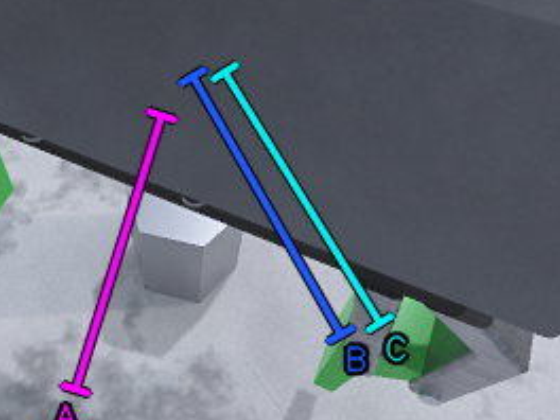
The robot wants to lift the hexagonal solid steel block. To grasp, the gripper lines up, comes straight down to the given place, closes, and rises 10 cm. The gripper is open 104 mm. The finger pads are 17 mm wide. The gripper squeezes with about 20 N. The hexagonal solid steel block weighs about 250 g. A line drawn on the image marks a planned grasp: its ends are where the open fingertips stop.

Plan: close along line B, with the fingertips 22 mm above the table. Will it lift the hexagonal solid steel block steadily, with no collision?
No.
